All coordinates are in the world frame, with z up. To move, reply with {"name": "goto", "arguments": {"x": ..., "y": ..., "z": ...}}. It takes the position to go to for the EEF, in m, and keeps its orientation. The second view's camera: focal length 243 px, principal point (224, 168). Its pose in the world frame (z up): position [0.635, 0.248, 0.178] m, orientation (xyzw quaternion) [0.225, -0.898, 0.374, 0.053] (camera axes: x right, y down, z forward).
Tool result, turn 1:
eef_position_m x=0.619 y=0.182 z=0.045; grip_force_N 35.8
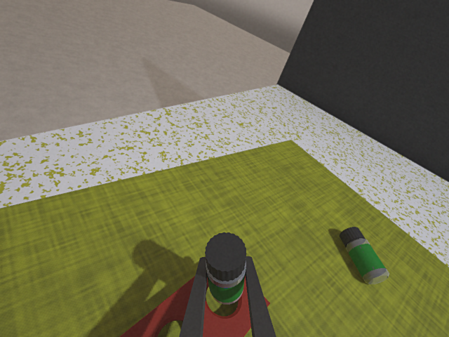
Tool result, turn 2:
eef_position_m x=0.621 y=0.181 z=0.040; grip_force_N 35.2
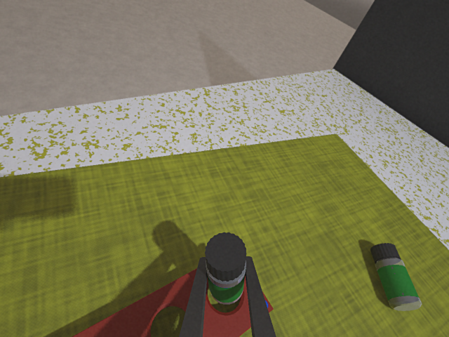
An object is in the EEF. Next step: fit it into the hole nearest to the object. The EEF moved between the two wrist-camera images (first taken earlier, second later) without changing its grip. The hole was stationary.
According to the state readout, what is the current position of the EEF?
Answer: x=0.621 y=0.181 z=0.040

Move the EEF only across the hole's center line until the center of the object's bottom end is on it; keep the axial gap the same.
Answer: {"name": "goto", "arguments": {"x": 0.620, "y": 0.182, "z": 0.040}}

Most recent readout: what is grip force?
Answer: 35.2 N
